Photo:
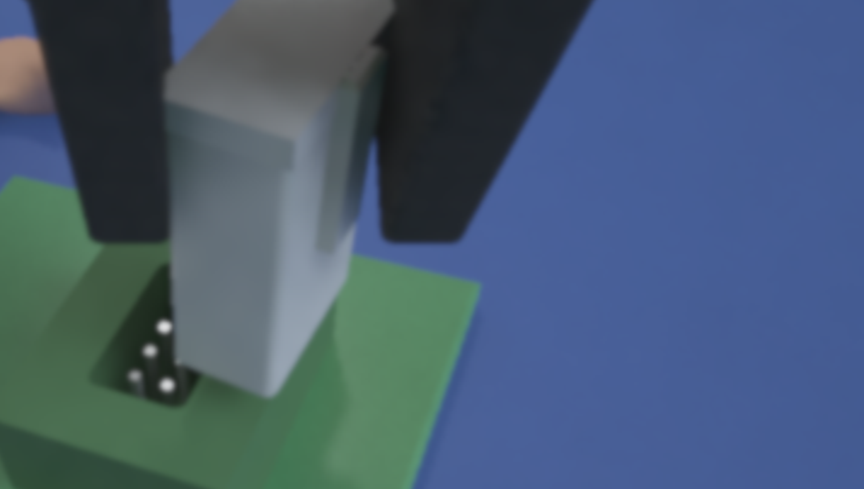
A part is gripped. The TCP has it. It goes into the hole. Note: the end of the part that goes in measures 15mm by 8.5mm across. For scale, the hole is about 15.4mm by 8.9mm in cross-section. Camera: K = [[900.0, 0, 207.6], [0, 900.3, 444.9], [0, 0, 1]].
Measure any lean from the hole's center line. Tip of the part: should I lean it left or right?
Right.
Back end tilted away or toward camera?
toward
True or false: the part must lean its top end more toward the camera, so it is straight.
False
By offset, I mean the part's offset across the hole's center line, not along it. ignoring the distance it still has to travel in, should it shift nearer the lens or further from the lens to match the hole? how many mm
further from the lens, 2.4 mm
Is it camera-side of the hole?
Yes.
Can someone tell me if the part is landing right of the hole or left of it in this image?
It's landing right of it.
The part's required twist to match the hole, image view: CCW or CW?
CCW
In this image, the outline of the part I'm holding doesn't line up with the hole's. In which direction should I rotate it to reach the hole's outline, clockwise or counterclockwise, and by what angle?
Counterclockwise, 5°.
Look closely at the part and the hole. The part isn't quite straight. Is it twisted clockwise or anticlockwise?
clockwise
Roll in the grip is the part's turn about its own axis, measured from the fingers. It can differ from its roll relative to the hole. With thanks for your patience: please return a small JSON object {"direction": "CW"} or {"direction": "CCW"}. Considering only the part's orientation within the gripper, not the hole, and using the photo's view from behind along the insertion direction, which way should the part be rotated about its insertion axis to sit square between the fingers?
{"direction": "CCW"}
